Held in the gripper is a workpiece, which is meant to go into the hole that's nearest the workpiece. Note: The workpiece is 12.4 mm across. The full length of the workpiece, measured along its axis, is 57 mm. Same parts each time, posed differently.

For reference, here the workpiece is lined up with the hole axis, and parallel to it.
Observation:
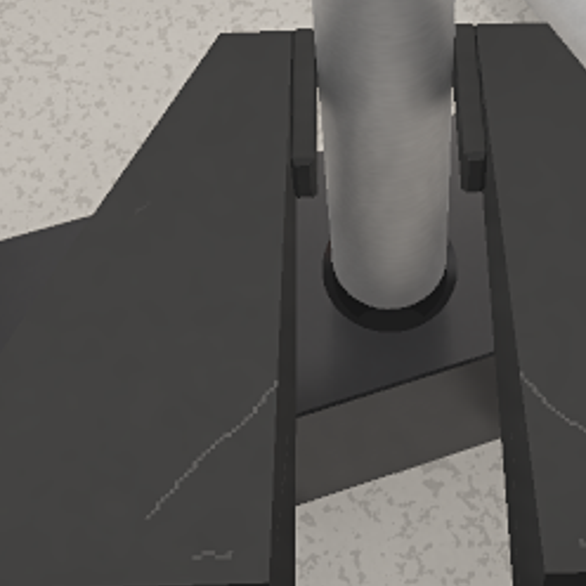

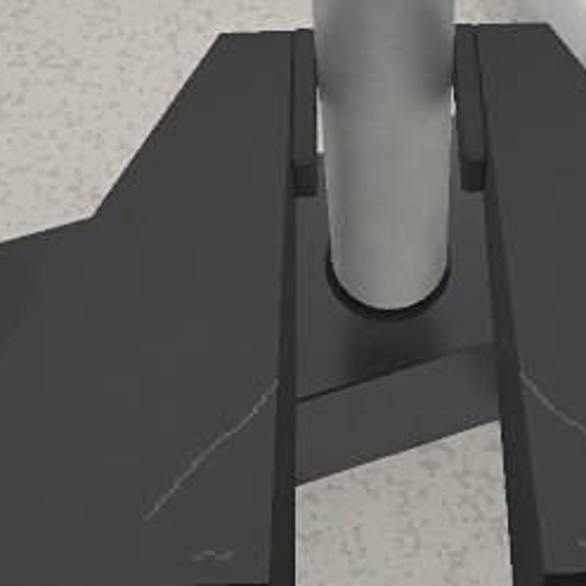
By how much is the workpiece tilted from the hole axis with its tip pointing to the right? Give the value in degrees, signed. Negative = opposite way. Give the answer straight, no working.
0
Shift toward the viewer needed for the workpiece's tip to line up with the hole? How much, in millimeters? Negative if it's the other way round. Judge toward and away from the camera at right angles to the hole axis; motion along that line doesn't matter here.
-5.2
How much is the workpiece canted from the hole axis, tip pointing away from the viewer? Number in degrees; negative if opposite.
0
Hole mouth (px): (388, 261)
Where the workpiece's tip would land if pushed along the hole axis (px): (390, 303)

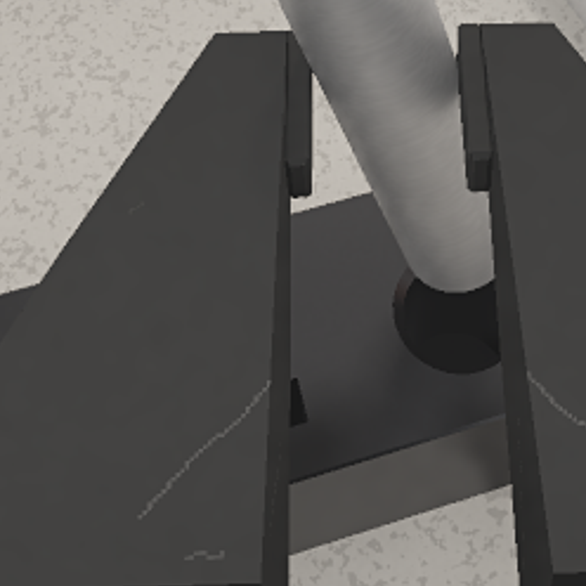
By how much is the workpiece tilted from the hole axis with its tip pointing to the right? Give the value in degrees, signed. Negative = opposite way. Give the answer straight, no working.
+12
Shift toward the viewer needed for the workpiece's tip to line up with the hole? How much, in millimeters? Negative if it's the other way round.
+3.6
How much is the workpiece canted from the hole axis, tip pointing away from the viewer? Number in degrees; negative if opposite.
+1
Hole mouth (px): (459, 307)
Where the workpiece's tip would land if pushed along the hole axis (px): (457, 276)

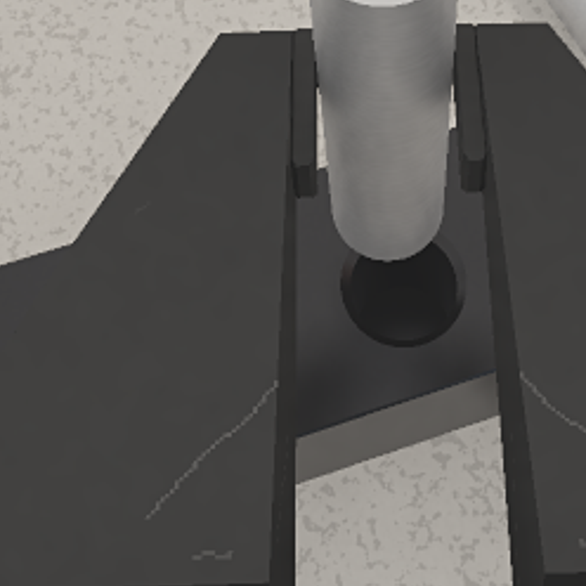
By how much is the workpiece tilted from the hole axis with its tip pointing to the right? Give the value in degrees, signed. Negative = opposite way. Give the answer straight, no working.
0
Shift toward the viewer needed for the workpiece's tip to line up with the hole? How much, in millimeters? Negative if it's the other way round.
+4.0
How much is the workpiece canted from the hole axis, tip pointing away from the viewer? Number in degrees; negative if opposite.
0
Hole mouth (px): (403, 282)
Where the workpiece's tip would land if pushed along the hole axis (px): (388, 248)

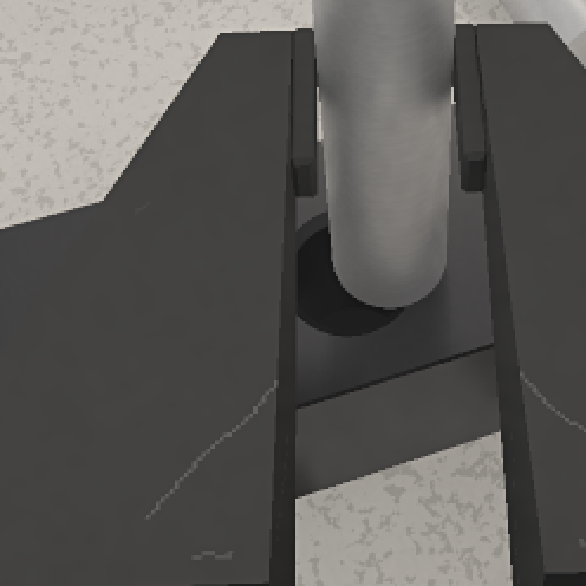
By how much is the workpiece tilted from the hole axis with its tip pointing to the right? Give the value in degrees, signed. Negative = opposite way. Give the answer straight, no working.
0
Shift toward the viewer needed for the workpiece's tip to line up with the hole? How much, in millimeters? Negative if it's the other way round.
+1.5
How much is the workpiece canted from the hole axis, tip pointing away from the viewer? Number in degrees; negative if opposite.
0
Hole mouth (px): (348, 269)
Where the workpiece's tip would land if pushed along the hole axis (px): (389, 254)

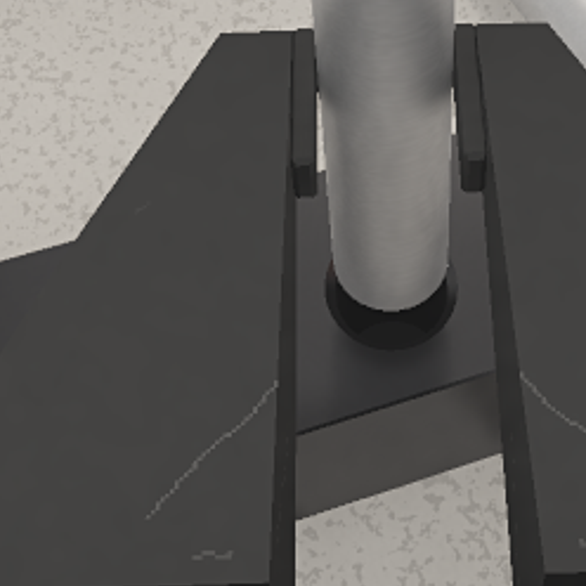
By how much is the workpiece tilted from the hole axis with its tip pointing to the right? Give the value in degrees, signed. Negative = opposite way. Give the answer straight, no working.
0
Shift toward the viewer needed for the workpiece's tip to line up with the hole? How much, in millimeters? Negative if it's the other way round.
-0.1
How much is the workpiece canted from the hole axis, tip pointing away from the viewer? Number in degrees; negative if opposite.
0
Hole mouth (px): (391, 285)
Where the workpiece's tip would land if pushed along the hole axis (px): (391, 286)
